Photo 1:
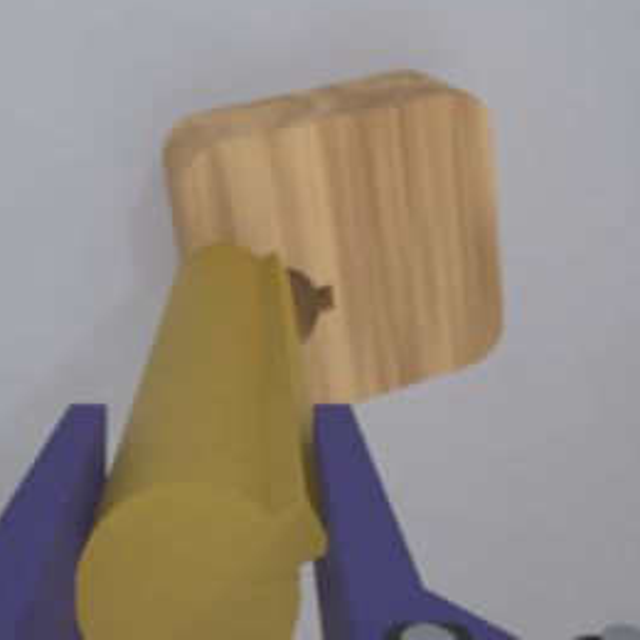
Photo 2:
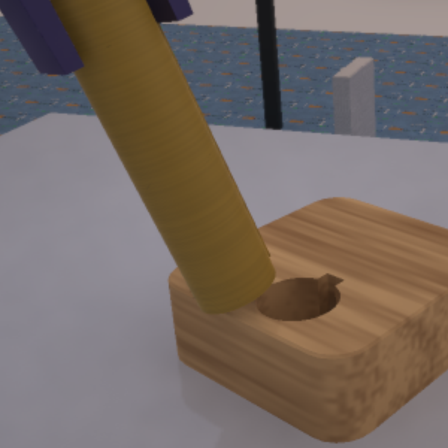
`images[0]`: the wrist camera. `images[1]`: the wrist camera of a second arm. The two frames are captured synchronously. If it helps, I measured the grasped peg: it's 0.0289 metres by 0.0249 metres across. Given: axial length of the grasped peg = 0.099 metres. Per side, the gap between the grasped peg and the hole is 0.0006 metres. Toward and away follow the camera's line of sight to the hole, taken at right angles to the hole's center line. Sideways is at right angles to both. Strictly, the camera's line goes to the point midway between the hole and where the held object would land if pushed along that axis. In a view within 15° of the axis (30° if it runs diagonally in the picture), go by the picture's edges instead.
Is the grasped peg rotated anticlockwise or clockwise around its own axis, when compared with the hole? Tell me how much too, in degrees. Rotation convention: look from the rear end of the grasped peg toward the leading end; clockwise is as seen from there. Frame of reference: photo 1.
18.6° anticlockwise

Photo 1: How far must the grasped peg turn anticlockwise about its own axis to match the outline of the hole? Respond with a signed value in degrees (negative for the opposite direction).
-18.6

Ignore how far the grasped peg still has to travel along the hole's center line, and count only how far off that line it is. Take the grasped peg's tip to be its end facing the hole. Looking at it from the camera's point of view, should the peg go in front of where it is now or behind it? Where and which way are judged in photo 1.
behind

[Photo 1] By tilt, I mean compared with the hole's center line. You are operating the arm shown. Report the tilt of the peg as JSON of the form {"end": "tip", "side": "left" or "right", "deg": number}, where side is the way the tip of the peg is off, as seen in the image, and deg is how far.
{"end": "tip", "side": "right", "deg": 9.4}

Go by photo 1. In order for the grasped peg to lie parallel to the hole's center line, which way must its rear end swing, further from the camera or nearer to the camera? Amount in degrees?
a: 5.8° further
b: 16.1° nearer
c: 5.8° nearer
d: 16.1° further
d

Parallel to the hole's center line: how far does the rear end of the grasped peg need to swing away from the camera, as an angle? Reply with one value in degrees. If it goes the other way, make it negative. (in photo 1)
16.1
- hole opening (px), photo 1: (272, 313)
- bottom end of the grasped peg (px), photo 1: (222, 292)
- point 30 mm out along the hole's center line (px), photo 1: (312, 384)
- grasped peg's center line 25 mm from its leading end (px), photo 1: (218, 332)
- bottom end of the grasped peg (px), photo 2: (237, 288)
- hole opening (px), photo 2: (298, 298)
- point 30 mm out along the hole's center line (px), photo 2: (292, 210)
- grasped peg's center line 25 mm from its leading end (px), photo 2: (203, 219)
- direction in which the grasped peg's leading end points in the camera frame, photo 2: [0.32, 0.87, 0.38]
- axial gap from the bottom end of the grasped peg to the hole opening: 5.1 mm
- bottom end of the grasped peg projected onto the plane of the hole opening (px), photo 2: (239, 302)
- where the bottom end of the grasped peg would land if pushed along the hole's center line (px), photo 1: (218, 282)
